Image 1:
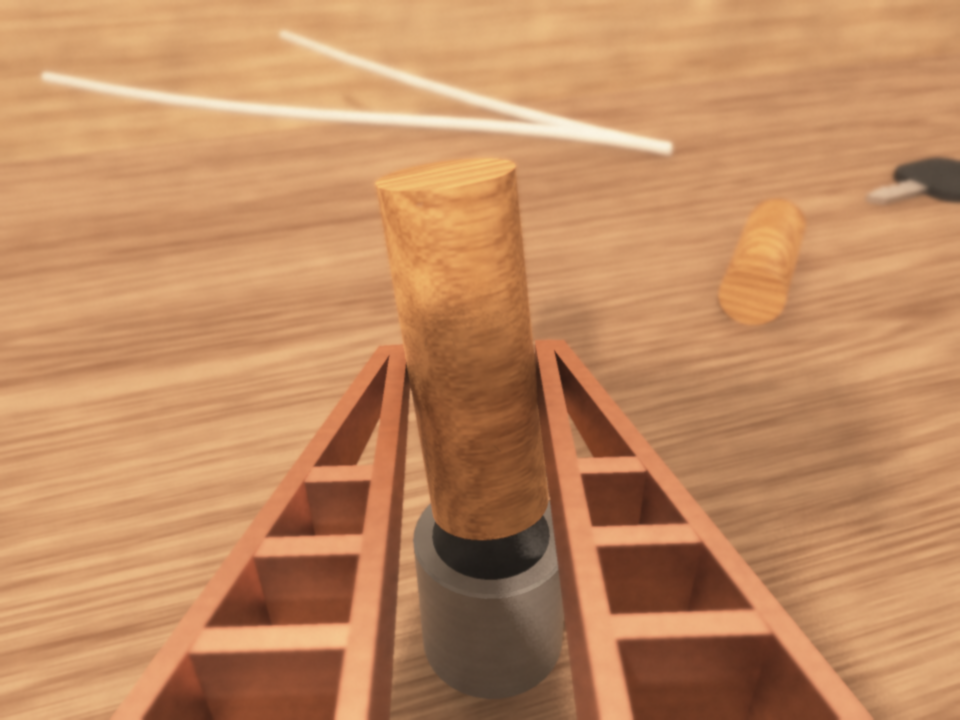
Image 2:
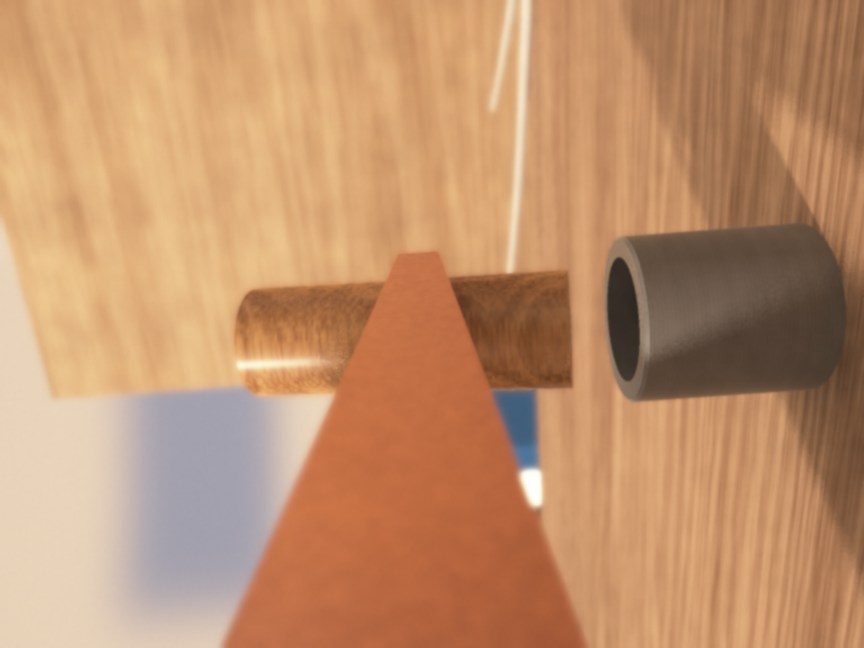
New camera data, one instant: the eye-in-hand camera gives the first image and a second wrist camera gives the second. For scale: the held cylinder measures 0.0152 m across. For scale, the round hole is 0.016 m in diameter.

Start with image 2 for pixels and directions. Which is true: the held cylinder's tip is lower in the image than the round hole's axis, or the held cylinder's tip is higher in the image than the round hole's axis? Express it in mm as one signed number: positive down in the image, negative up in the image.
1
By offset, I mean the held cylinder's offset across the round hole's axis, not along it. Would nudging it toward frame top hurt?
No
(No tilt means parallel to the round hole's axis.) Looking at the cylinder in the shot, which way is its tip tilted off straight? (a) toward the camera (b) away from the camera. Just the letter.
a
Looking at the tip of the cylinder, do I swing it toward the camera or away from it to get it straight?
Away
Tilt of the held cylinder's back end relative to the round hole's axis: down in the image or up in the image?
Up
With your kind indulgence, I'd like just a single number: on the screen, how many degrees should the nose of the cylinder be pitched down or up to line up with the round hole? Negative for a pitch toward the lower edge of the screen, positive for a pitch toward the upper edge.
+2°
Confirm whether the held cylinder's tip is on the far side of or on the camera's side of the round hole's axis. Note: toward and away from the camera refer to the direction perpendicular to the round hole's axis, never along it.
Camera's side
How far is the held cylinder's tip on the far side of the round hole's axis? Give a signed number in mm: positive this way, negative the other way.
-1
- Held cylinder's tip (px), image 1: [490, 502]
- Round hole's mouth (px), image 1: [490, 532]
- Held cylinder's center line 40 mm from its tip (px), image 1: [448, 197]
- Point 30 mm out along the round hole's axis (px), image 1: [487, 350]
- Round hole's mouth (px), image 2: [622, 319]
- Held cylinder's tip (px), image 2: [569, 329]
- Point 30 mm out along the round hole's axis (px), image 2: [388, 336]
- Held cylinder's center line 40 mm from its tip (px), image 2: [278, 341]
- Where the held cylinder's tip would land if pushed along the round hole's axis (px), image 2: [624, 325]
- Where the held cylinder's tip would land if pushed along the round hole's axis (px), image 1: [490, 539]
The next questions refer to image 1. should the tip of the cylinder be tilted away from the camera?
yes
